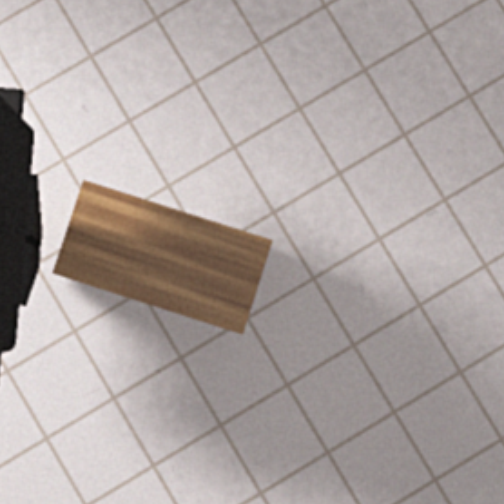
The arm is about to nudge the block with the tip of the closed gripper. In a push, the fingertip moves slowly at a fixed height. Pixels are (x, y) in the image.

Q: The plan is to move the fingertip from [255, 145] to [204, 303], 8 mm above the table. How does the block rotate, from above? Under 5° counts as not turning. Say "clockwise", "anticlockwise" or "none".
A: clockwise
